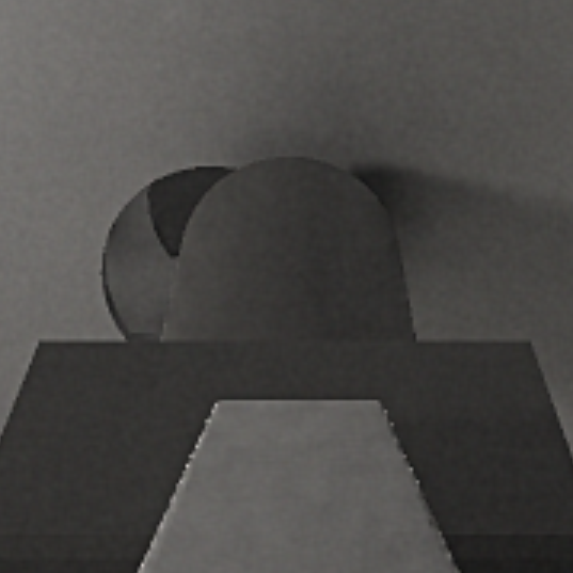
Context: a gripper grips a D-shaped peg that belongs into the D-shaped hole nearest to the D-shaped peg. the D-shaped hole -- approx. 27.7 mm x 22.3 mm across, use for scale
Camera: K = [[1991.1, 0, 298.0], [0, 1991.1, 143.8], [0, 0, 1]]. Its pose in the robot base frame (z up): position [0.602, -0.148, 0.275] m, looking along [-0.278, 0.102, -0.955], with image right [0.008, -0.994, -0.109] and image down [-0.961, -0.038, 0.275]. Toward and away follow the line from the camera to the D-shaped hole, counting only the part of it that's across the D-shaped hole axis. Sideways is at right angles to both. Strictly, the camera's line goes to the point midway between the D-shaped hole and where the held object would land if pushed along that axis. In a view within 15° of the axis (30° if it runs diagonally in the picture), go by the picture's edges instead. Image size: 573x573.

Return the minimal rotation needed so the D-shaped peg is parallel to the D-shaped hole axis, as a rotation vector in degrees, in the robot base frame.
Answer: [-6, -4, 0]
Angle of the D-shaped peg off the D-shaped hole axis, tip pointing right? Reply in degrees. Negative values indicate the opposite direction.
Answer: -5
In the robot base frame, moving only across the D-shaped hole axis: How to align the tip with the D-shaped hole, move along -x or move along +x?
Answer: -x
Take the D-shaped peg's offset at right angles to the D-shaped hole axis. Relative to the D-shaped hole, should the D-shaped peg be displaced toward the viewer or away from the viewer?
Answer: Away from the viewer
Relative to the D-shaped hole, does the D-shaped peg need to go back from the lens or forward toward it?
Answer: Back from the lens, 7.7 mm.
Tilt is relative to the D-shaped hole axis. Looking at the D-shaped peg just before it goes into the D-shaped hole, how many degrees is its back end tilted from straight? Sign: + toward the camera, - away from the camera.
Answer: +6°
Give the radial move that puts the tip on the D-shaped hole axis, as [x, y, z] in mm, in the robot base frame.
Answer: [-4.7, 9.4, 0.0]
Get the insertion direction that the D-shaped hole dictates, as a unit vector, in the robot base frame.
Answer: [0.00, 0.00, -1.00]
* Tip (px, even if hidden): (289, 262)
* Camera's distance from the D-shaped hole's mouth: 23.6 cm
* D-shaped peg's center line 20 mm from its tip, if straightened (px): (268, 326)
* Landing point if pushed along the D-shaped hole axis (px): (296, 243)
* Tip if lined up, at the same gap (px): (208, 297)
